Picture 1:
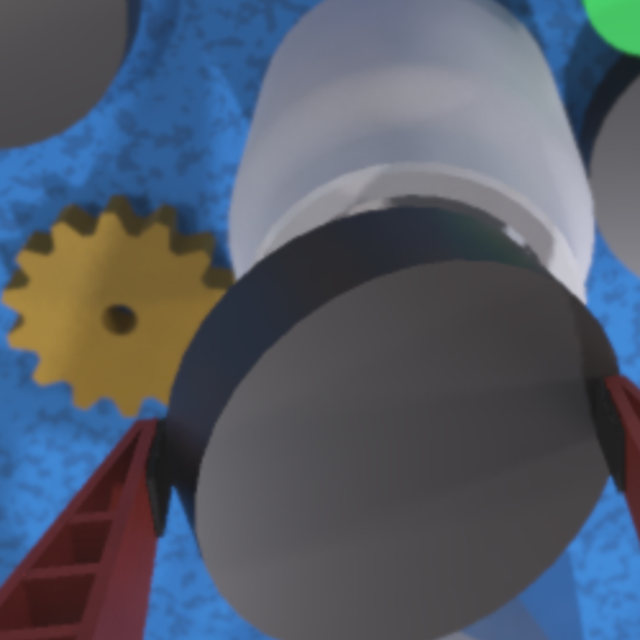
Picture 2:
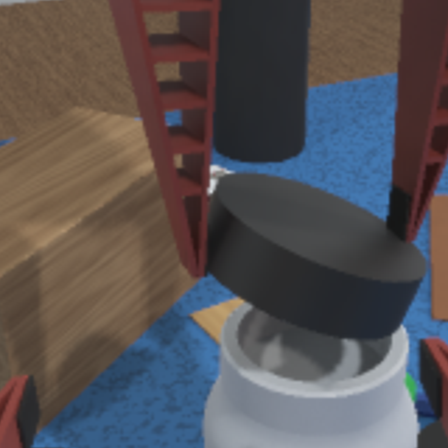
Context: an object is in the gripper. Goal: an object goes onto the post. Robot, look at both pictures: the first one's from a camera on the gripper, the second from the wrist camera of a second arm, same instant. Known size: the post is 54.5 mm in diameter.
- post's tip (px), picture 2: (314, 333)
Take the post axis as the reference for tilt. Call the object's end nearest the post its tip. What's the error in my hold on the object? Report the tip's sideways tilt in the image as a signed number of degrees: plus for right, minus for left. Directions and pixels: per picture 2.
-20°
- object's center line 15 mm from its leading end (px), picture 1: (416, 459)
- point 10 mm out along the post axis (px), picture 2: (315, 305)
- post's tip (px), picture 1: (414, 324)
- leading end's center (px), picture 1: (376, 401)
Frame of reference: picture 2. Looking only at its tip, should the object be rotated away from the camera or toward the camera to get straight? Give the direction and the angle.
Away from the camera, 9°
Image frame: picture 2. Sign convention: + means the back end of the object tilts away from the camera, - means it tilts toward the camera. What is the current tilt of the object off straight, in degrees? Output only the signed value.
+9
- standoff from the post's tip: 21 mm
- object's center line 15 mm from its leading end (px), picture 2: (319, 230)
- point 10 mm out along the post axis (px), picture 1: (415, 358)
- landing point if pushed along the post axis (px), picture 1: (378, 329)
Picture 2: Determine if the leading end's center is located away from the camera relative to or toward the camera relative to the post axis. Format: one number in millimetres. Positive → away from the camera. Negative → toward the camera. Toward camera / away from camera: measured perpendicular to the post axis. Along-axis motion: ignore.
-3
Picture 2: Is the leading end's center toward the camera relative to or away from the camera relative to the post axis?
toward
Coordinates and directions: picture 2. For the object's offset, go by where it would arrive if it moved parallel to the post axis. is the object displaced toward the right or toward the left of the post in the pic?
toward the left
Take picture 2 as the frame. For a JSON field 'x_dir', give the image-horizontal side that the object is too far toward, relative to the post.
left
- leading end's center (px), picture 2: (298, 278)
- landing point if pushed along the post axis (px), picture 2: (296, 339)
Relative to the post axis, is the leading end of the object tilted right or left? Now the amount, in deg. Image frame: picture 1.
left, 22°
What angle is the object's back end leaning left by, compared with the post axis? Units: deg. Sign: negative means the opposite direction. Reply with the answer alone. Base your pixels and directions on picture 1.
-22
